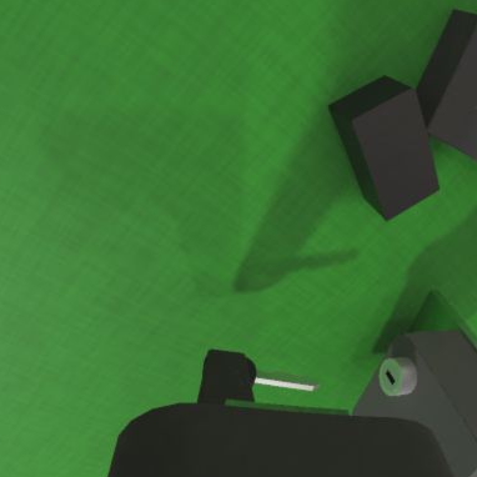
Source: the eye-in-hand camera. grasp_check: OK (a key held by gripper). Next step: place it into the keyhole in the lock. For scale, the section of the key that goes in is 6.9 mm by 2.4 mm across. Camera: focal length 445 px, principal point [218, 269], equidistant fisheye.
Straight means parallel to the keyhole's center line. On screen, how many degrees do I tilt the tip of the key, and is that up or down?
12°, up
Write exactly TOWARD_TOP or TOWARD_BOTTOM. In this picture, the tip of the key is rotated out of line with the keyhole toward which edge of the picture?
TOWARD_BOTTOM
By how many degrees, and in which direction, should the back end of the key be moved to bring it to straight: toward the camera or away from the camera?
10°, toward the camera
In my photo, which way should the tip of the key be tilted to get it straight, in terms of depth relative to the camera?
Away from the camera
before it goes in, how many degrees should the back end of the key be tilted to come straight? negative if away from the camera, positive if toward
+10°
